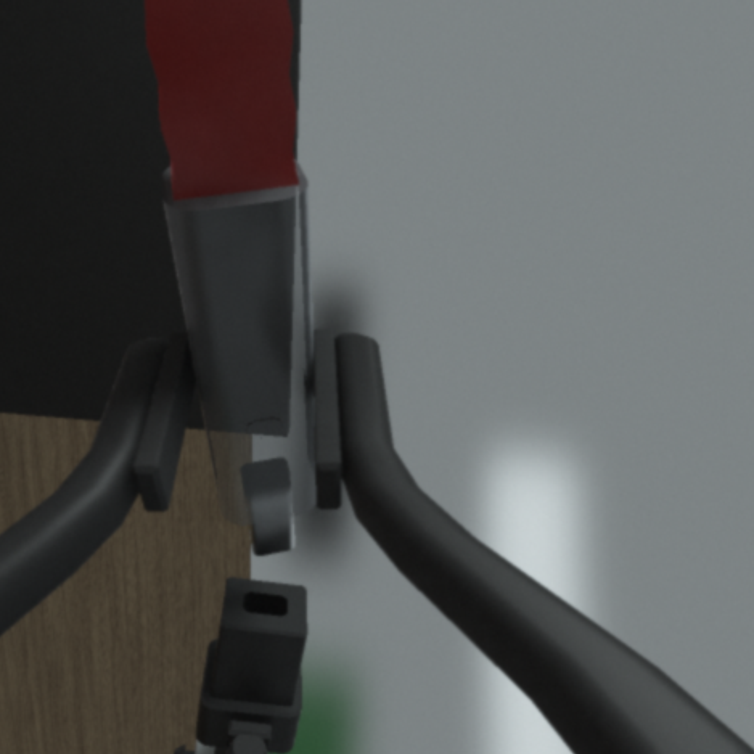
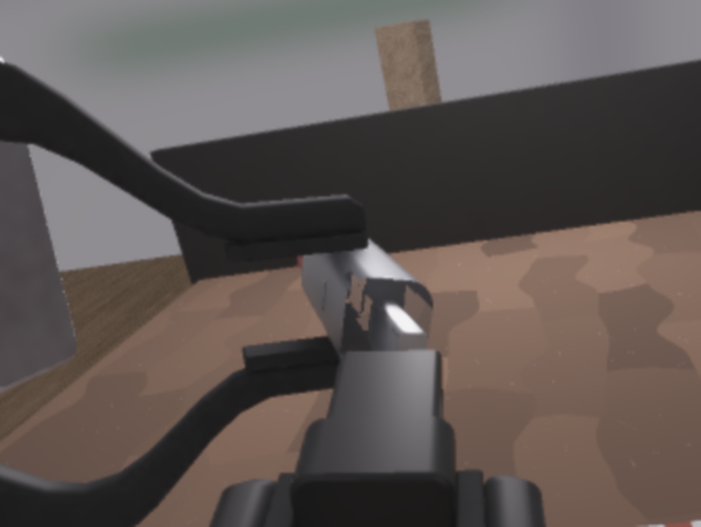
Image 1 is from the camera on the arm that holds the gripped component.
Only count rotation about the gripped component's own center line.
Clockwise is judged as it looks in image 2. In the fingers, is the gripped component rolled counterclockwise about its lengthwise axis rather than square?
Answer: No

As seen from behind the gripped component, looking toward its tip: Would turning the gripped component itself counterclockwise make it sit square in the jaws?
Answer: No
